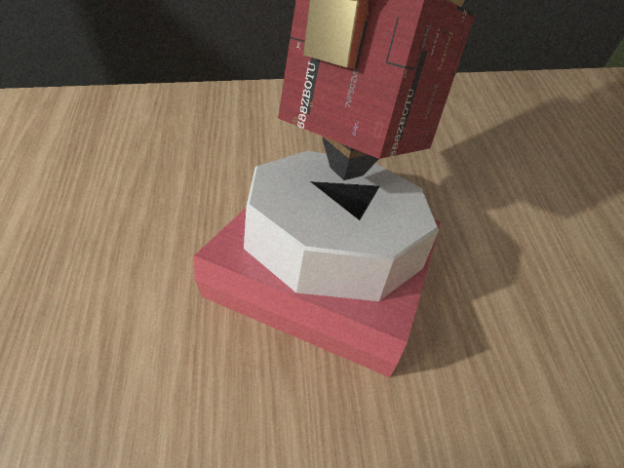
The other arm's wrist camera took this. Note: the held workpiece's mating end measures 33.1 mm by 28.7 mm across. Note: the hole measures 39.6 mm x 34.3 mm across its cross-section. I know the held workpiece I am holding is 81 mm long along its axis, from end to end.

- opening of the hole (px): (349, 195)
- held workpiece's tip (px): (345, 174)
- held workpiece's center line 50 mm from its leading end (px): (371, 71)
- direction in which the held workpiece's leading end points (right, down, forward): [-0.20, 0.87, 0.46]
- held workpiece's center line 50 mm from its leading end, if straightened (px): (368, 74)
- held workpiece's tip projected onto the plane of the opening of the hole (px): (342, 189)
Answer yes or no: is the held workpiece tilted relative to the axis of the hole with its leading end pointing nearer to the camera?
yes
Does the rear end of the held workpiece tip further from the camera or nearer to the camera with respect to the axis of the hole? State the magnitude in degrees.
further, 10°
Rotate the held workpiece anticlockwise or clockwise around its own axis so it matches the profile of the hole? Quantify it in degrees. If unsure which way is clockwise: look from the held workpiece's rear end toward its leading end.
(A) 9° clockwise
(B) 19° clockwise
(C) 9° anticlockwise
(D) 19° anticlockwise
D
